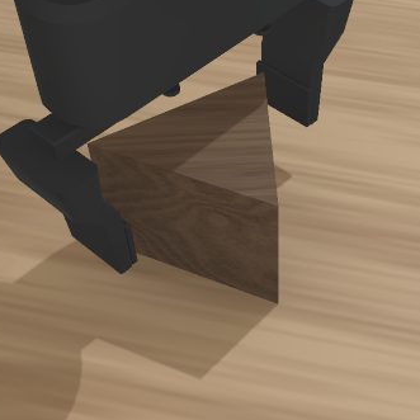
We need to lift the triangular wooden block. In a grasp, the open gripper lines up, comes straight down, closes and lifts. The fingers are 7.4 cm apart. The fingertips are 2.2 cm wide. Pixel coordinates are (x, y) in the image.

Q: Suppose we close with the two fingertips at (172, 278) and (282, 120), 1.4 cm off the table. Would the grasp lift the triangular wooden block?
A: Yes.
